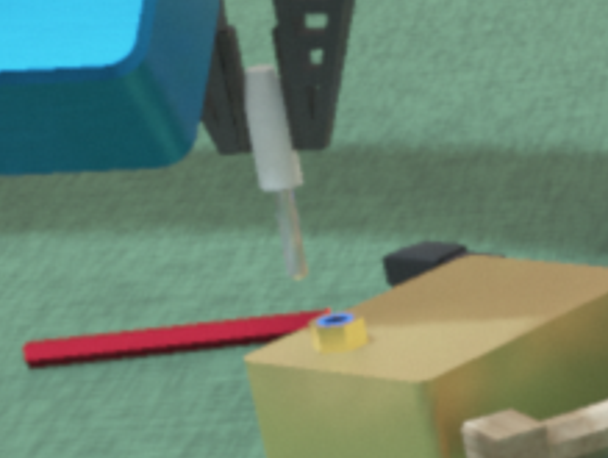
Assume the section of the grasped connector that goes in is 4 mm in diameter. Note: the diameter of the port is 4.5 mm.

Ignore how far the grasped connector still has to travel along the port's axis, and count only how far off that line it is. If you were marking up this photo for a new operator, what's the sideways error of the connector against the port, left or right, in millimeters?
Left, 5 mm

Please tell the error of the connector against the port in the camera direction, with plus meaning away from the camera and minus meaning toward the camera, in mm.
+7 mm
